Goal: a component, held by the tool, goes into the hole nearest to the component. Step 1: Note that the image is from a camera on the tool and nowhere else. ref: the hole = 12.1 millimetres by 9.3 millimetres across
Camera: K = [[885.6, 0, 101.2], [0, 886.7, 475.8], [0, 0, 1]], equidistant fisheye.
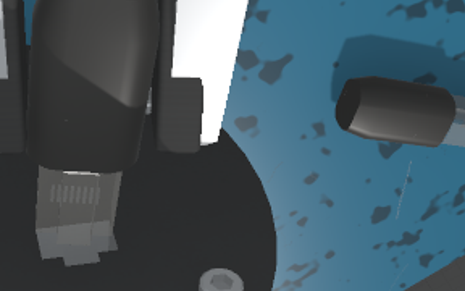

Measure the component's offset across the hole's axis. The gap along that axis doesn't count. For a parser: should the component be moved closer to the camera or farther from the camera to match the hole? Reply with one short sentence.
It should be moved farther from the camera.
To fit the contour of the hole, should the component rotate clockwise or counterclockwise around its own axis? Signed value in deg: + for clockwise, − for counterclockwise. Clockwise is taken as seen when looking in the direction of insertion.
-10
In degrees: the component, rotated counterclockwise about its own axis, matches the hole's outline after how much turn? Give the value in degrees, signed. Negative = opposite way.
10
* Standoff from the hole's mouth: 0.51 cm
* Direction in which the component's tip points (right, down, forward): [-0.10, 0.47, 0.88]
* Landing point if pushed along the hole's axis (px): (73, 243)
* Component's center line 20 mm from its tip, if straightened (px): (73, 114)
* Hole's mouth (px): (76, 239)
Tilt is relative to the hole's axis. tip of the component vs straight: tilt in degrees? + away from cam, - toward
+4°
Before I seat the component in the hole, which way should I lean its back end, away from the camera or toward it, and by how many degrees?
Away from the camera, by 4 degrees.
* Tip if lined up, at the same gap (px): (76, 215)
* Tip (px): (73, 219)
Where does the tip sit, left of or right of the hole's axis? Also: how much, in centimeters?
0.04 cm left
